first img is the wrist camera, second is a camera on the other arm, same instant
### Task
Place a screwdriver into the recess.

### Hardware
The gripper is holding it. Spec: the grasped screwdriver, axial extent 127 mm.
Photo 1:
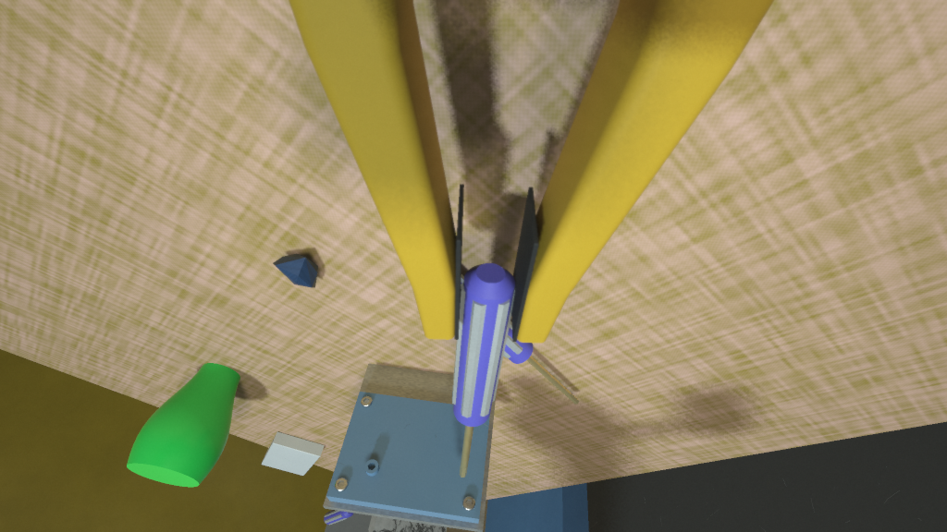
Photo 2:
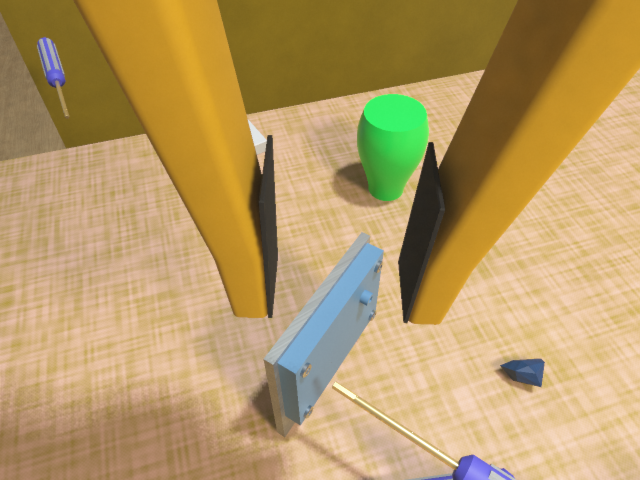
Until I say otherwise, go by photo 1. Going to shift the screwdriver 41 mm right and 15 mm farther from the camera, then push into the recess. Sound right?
No. That move goes the wrong way. Tilt the screwdriver's rear end 3 degrees left and 5 degrees closer to the camera, pivoting on its tip. Roll it 6 degrees clockwise, as seen from its rear end. Shift the screwdriver 41 mm left and 15 mm farther from the camera. Then slide it straight in.
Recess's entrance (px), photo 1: (371,466)
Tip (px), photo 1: (462,474)
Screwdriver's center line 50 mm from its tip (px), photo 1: (470,419)
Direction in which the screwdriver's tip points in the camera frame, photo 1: [-0.07, 0.73, 0.67]
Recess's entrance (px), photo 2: (370,299)
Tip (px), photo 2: (333,384)
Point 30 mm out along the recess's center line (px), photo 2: (431,330)
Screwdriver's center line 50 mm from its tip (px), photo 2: (445,458)
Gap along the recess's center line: 7 mm
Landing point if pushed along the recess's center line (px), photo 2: (318,375)
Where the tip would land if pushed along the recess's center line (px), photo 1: (462,479)
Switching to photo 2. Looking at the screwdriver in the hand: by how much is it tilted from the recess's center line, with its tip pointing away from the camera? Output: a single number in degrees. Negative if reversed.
-5
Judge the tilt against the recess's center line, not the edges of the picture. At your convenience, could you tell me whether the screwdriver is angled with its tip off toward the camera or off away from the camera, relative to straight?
Toward
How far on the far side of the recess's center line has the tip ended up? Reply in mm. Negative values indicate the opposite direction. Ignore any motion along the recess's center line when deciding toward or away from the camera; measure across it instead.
-20
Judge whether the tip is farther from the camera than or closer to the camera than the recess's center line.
Closer
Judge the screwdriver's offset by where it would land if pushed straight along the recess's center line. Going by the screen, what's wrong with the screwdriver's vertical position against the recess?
It's low
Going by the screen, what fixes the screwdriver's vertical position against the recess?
Bring it higher
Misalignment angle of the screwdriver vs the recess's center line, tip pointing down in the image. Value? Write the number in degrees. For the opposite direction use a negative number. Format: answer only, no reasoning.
-3
